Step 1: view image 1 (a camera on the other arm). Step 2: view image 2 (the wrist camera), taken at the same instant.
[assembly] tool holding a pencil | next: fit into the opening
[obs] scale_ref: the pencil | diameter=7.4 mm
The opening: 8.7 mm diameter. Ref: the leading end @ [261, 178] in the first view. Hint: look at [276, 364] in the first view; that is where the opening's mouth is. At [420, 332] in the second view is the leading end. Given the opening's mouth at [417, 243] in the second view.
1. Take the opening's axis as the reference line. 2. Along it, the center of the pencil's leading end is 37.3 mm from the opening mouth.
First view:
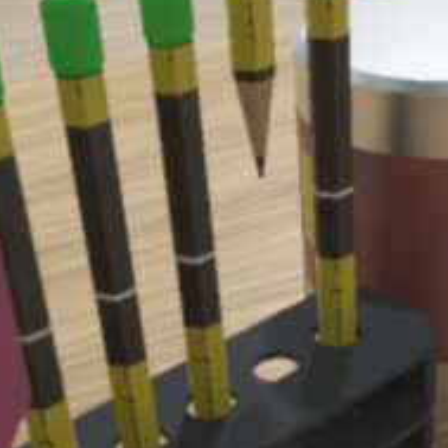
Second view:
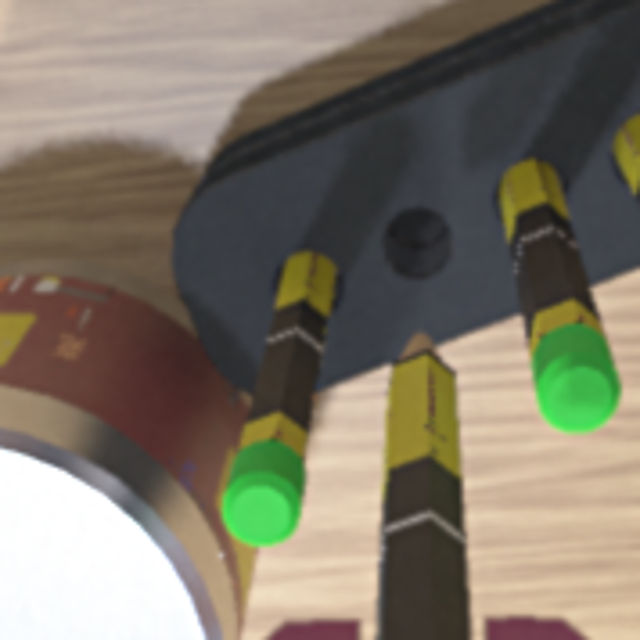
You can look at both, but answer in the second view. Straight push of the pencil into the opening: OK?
Yes. It's lined up and straight, so push it straight in.
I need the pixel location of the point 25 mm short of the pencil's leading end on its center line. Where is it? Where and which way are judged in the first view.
[250, 25]
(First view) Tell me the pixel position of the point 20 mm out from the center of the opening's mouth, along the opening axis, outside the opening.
[270, 270]
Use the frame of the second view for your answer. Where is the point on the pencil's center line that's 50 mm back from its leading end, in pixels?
[421, 514]
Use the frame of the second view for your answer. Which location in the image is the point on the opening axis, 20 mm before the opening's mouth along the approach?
[417, 287]
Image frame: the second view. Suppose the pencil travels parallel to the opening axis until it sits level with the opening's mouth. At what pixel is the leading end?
[420, 243]
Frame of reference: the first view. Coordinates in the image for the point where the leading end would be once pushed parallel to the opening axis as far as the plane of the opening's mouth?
[274, 365]
